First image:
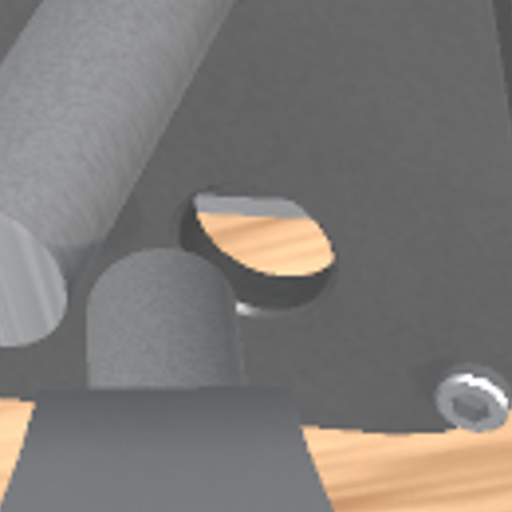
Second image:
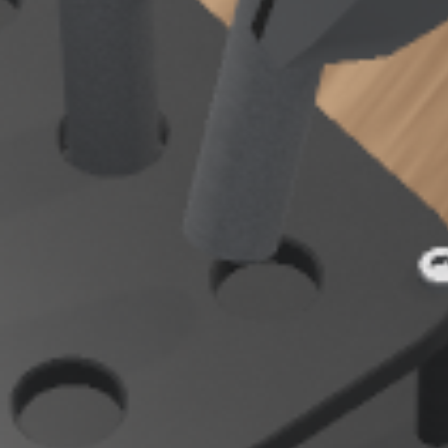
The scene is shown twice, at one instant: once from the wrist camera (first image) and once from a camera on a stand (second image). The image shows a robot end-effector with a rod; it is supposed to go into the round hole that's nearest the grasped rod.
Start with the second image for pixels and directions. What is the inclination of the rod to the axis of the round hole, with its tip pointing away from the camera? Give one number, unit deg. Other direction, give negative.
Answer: -20.0
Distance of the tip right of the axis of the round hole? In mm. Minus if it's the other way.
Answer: -3.8
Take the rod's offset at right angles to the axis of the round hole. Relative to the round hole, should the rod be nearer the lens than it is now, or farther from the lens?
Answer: Farther
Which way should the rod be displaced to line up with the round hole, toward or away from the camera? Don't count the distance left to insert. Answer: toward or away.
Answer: away
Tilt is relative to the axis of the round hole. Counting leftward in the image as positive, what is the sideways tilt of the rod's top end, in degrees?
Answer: -13.8°
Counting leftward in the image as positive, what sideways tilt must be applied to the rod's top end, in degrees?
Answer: 13.8°
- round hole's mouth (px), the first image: [253, 252]
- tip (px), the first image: [161, 312]
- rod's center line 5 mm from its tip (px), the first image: [164, 353]
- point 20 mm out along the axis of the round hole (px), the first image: [160, 451]
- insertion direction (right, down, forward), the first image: [0.32, -0.56, 0.76]
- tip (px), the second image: [230, 236]
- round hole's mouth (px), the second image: [266, 277]
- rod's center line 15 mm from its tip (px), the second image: [261, 112]
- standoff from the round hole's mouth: 8.3 mm
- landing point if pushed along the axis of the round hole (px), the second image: [231, 288]
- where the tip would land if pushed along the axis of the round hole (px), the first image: [200, 235]
